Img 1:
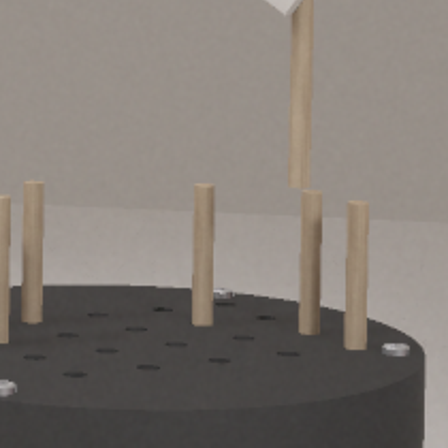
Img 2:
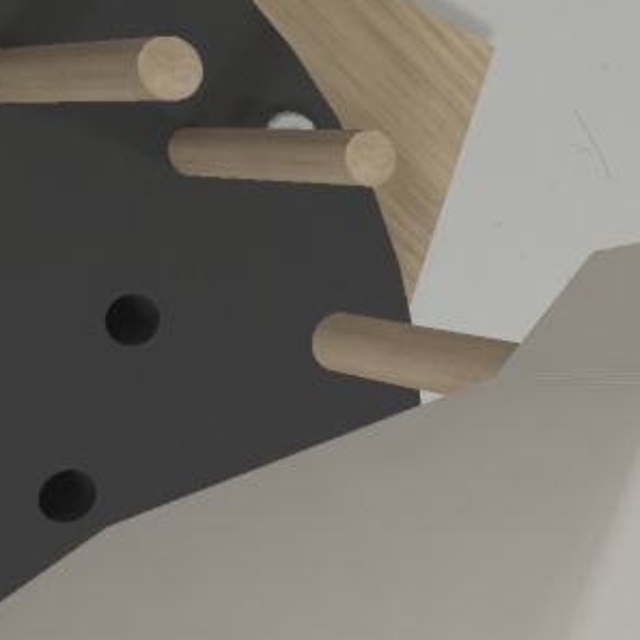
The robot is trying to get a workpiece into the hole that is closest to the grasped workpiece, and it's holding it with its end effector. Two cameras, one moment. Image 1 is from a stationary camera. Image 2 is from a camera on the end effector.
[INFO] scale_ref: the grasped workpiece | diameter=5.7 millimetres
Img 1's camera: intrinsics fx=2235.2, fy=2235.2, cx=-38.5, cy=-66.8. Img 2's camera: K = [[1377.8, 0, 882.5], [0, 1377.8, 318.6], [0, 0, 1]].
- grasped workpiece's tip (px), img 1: (299, 186)
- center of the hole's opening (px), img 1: (288, 354)
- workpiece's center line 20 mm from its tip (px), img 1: (300, 110)
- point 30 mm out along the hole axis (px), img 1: (290, 239)
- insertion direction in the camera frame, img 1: [-0.01, 1.00, 0.03]
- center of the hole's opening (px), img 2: (132, 320)
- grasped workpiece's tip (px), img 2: (339, 341)
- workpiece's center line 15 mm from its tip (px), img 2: (428, 359)
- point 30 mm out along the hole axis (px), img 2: (259, 346)
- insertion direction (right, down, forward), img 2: [-0.78, -0.09, 0.62]
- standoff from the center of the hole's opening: 44 mm
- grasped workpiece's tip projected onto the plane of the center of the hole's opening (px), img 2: (141, 303)
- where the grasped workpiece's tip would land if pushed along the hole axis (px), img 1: (295, 353)
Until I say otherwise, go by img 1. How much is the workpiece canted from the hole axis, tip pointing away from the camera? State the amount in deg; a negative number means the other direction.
0.3
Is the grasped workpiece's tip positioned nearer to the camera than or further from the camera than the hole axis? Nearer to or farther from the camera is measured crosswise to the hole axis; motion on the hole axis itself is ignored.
further
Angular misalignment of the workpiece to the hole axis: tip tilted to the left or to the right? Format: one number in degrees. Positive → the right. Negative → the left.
-0.1
